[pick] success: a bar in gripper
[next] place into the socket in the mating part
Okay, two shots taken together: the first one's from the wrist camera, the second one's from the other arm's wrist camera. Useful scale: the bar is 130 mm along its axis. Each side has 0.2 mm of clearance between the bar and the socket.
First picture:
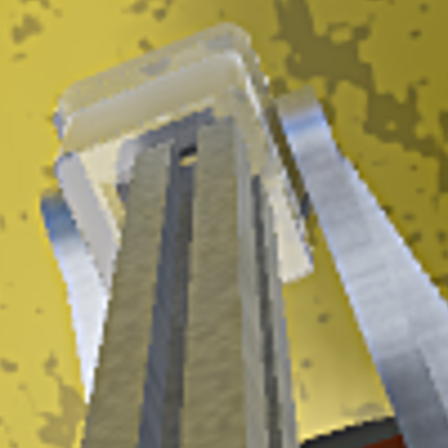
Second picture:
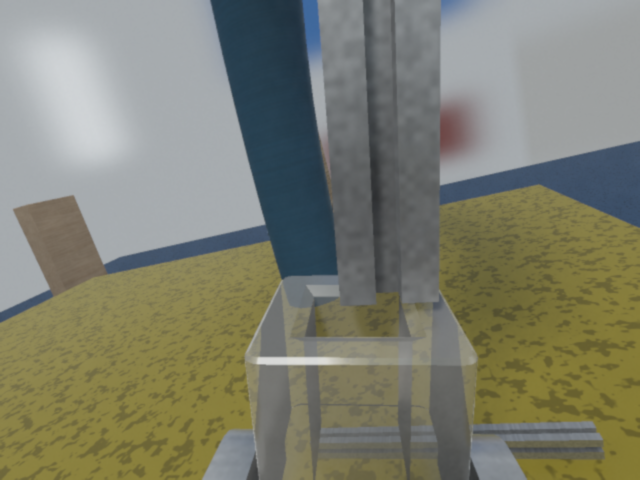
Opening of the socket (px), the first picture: (184, 217)
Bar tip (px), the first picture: (204, 181)
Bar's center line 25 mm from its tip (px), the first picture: (202, 263)
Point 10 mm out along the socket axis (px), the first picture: (185, 246)
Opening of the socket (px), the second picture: (356, 306)
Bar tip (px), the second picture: (384, 284)
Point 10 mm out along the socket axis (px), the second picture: (354, 217)
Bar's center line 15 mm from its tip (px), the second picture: (379, 151)
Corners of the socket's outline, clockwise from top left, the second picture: (313, 288), (399, 287), (412, 330), (302, 331)
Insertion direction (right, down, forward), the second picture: [0.05, 0.96, 0.27]
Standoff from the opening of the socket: 1.3 mm
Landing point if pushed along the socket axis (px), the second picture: (384, 295)
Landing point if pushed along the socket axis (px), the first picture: (204, 177)
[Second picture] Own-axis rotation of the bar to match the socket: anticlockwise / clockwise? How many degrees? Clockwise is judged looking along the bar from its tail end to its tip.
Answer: 1 degree clockwise
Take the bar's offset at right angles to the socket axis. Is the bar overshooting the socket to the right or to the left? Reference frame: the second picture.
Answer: right
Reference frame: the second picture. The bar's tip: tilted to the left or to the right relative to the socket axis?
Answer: Right
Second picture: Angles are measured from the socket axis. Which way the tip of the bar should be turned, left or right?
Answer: It should be turned to the left.
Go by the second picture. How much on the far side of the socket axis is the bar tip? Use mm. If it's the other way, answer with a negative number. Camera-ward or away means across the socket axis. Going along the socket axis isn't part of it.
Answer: 3.1
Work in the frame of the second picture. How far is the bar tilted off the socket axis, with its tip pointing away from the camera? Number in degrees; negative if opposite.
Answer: 1
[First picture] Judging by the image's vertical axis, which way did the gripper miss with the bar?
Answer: Up
